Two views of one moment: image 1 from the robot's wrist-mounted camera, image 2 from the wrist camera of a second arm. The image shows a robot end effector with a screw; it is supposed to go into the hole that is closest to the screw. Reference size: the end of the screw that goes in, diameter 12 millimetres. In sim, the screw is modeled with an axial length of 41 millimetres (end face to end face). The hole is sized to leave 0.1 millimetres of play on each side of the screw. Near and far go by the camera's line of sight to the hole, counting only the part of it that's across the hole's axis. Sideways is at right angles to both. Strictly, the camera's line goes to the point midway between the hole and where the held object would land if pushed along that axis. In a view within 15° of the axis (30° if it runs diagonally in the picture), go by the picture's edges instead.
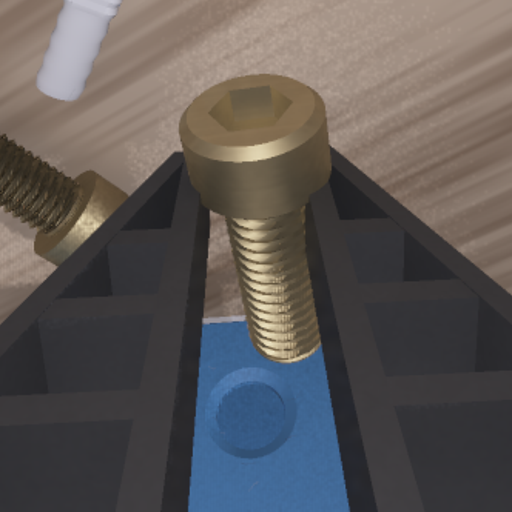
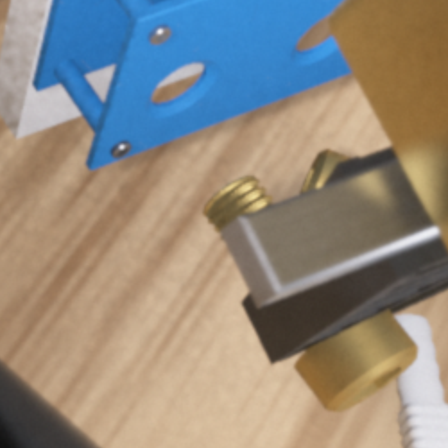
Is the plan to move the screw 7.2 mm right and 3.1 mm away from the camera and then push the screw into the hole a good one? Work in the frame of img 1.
No. That move goes the wrong way. Tilt the screw's rear end 4° right and 4° toward the camera, pivoting on its tip. Move the screw 7.2 mm left and 3.1 mm away from the camera. Then slide it straight in.
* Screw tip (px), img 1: x=288, y=331
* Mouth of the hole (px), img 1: x=250, y=410
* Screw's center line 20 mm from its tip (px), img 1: x=271, y=234
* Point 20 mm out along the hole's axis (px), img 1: x=242, y=340
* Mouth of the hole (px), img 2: x=182, y=89
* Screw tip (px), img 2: x=228, y=194
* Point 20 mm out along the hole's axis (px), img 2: x=240, y=167
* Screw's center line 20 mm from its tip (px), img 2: x=297, y=283
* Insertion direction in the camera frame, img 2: [-0.42, -0.74, 0.52]
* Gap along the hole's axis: 25.5 mm
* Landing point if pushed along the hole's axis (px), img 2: x=153, y=92
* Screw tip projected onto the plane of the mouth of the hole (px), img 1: x=293, y=424
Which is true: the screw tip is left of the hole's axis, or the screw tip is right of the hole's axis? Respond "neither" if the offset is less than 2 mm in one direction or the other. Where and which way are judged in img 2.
Left
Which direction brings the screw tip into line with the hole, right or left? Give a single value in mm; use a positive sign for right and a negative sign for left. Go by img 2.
4.6
